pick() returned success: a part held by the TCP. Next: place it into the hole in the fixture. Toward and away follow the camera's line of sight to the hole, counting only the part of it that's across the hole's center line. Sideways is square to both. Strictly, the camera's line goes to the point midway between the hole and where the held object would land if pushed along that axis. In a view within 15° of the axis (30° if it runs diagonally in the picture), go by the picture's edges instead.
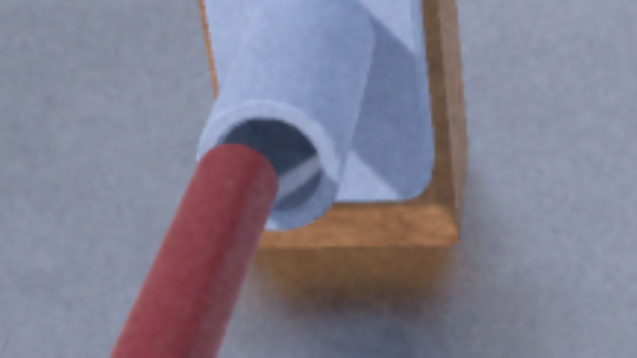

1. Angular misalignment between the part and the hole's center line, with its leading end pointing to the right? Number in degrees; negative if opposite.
1

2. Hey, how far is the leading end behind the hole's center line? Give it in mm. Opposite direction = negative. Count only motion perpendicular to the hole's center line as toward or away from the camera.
-1.3

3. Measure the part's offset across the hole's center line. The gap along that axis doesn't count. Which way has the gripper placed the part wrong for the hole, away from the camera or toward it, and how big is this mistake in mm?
Toward the camera, 1.3 mm.

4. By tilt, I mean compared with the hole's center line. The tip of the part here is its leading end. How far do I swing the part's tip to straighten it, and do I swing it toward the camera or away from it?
3°, away from the camera

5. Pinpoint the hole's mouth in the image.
(269, 168)

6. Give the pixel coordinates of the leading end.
(237, 180)

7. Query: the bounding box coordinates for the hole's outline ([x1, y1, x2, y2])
[217, 120, 321, 213]

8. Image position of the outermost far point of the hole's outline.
(254, 210)

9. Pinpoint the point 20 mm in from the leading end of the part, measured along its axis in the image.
(204, 260)

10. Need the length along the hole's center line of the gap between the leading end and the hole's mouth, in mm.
9.1

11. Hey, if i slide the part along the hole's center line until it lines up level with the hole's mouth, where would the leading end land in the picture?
(248, 150)

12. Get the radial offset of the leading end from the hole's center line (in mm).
3.5
